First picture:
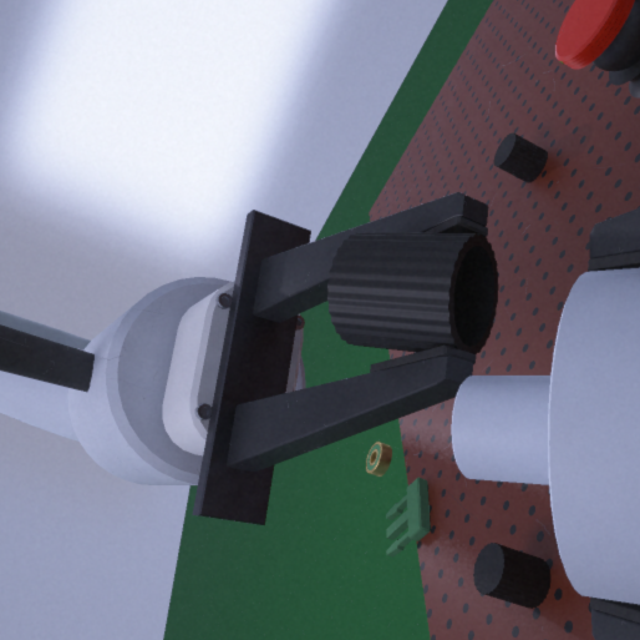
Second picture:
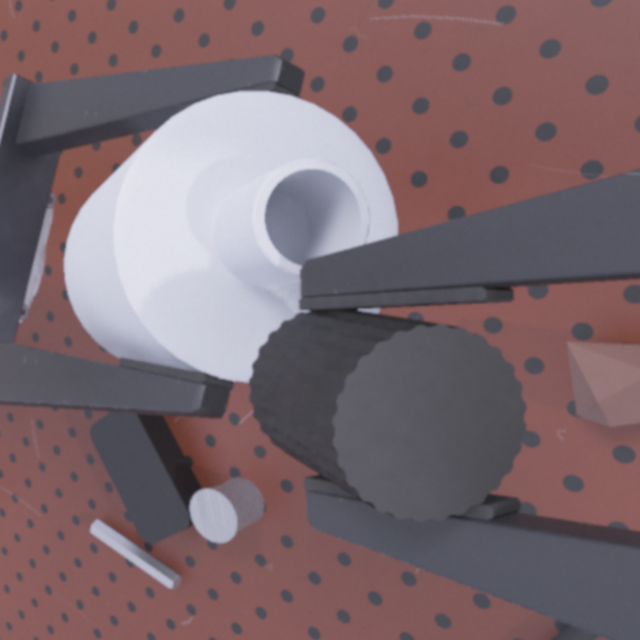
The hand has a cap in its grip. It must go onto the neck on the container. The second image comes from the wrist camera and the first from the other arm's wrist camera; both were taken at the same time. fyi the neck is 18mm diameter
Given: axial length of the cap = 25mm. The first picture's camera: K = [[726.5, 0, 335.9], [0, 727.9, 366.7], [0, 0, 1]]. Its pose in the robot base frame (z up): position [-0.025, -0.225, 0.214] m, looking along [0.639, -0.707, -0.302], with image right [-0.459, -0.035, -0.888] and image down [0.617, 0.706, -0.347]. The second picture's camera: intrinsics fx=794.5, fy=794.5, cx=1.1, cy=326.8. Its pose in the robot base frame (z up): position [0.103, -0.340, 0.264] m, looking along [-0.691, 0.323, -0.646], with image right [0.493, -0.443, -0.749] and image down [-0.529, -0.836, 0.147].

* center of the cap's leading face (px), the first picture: x=475, y=296
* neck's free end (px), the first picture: x=470, y=427
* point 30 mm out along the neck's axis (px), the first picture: x=327, y=421
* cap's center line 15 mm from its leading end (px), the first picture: x=404, y=292
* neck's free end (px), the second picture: x=312, y=218
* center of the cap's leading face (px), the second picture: x=325, y=384
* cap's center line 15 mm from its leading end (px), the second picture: x=381, y=405
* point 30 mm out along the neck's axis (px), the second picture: x=437, y=176
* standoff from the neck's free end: 1.7 mm
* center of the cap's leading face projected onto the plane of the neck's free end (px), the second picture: x=319, y=384
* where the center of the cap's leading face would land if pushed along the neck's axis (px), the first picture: x=484, y=295
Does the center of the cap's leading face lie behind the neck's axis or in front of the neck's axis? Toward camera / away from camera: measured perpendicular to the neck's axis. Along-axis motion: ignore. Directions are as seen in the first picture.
behind
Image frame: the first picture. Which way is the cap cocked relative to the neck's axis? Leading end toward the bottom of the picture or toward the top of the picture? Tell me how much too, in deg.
7° down
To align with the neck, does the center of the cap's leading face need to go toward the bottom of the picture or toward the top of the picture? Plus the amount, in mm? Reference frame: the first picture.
23.5 mm down
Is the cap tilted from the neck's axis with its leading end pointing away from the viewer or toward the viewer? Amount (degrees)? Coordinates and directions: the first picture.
2° toward
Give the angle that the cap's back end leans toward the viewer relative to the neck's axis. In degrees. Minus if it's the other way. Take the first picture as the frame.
-2
